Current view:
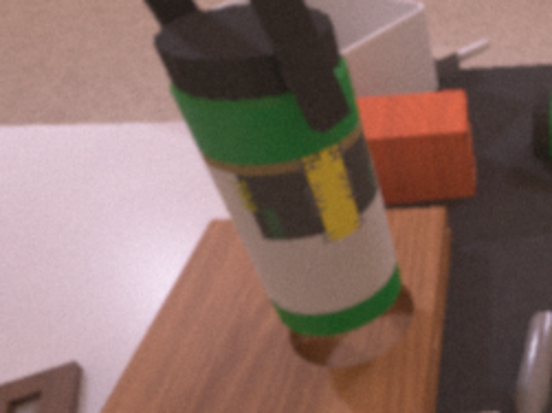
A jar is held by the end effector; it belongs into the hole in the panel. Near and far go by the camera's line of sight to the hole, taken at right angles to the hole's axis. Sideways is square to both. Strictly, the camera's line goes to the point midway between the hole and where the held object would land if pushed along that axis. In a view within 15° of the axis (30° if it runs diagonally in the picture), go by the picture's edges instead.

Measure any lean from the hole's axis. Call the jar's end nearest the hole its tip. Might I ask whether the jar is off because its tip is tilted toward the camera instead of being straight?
Yes
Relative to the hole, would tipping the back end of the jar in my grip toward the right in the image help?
No
